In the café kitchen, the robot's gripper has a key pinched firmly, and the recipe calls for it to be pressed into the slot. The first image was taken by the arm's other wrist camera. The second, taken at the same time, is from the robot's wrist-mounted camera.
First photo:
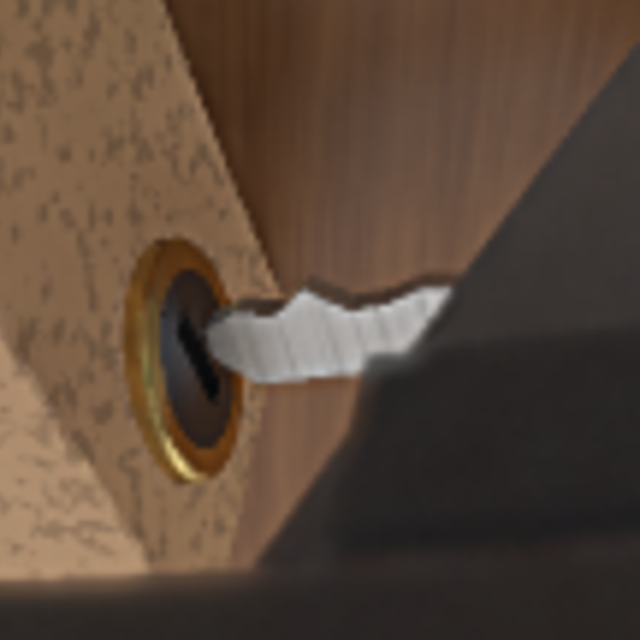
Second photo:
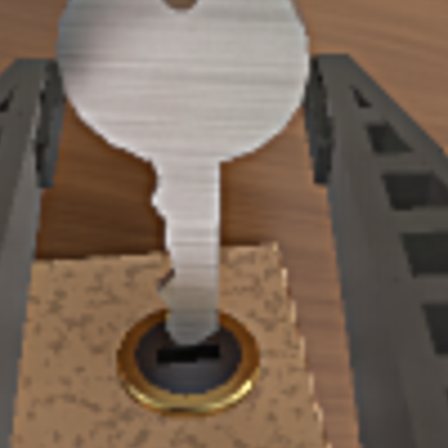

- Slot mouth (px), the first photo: [198, 359]
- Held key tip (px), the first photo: [213, 336]
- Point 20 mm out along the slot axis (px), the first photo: [440, 331]
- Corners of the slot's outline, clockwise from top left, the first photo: [183, 306], [220, 382], [213, 409], [174, 333]
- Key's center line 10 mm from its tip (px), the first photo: [330, 320]
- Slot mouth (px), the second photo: [188, 354]
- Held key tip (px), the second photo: [186, 337]
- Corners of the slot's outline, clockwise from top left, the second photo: [155, 348], [218, 343], [221, 359], [157, 365]
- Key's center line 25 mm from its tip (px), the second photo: [184, 191]
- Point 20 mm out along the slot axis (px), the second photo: [187, 243]
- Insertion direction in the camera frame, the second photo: [0.04, 0.83, 0.55]
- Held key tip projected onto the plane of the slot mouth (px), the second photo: [186, 341]
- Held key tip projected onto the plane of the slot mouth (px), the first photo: [204, 337]

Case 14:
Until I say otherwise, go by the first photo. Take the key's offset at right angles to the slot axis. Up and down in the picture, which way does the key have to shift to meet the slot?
Down

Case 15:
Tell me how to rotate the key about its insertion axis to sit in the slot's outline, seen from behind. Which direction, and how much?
Counterclockwise, 12 degrees

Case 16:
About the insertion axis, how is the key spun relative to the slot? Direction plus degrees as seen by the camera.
CW 12°

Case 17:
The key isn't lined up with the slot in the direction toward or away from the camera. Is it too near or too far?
Too far

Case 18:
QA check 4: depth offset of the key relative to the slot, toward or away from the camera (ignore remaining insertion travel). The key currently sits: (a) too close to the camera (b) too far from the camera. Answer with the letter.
b

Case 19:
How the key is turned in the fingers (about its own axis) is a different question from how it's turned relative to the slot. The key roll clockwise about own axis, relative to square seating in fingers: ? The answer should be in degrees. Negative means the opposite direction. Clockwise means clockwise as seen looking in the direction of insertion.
6

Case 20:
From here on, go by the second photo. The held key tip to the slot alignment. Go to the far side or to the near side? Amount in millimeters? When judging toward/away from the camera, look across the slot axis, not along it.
Near side, 2.4 mm

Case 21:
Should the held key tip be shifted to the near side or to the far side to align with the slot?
Near side
